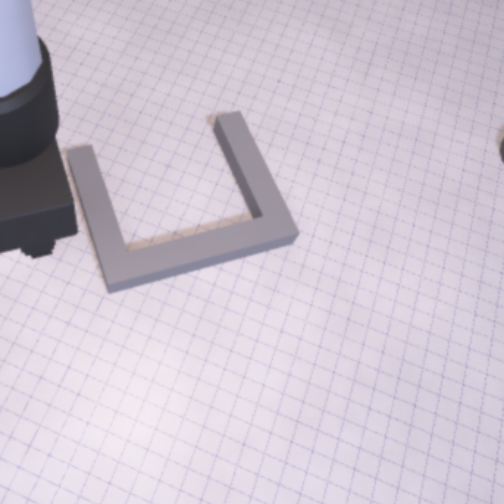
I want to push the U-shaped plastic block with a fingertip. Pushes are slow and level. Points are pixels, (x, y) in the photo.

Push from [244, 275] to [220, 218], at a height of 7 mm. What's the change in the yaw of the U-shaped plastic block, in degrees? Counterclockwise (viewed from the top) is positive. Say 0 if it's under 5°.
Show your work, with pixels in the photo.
In the photo, it goes mostly up.
The center of mass is at [184, 212].
The push's line passes right of the center of mass.
Pushing up, right of the center of mass, turns it counterclockwise.
Answer: 13
